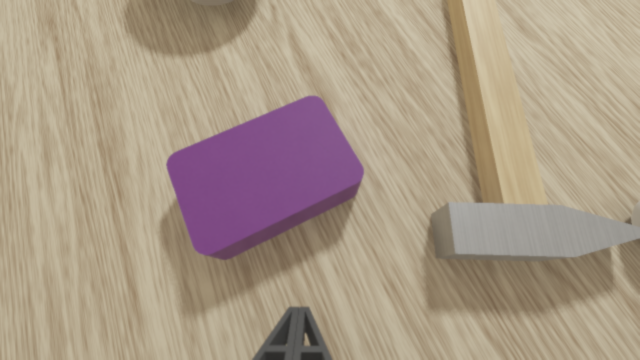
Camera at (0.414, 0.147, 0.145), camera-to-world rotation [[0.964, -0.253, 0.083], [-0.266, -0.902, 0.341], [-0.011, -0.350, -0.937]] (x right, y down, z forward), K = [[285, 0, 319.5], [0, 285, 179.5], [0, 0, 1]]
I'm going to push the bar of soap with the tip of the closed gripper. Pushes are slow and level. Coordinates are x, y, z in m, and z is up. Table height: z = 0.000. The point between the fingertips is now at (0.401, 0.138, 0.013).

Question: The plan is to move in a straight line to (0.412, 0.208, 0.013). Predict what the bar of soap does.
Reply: It slides, and turns counterclockwise by about 20° (seen from above).
